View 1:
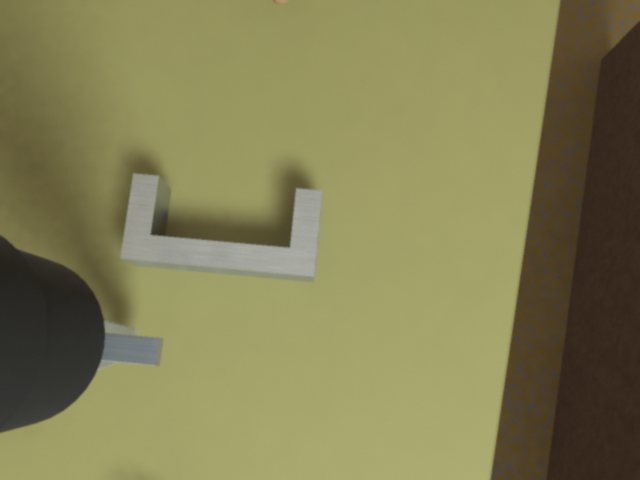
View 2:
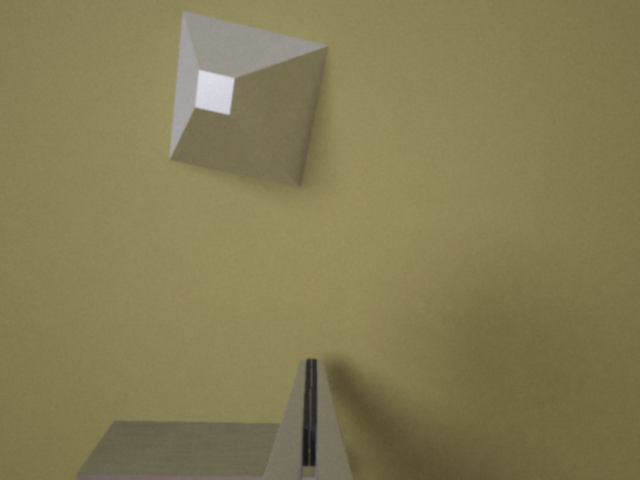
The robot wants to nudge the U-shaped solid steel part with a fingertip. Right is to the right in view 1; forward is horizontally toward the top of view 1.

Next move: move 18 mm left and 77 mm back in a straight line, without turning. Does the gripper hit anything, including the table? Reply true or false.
false
